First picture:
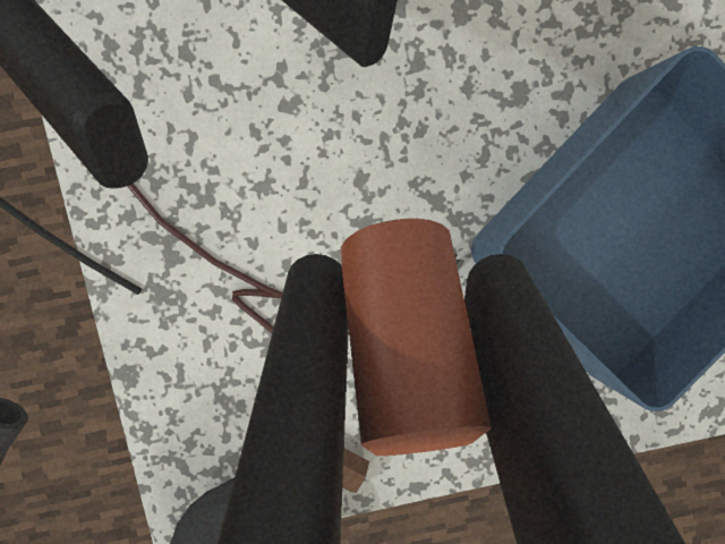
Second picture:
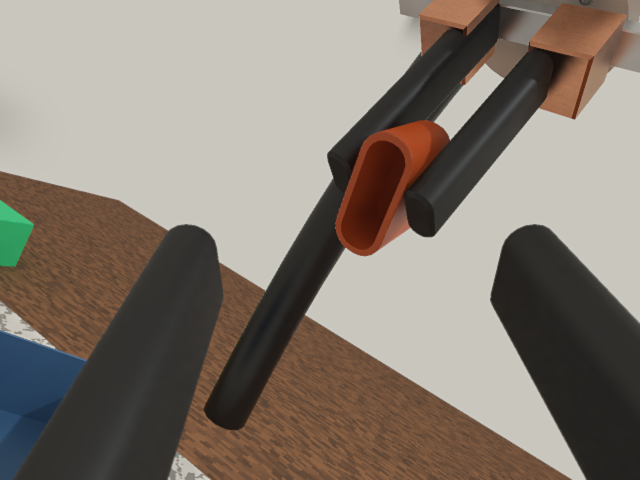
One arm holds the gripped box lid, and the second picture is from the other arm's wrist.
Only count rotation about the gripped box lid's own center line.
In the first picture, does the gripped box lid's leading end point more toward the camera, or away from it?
Away
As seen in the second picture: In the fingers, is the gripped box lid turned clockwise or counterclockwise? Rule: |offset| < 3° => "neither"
Clockwise
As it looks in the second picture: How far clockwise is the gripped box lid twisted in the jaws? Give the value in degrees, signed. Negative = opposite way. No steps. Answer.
6
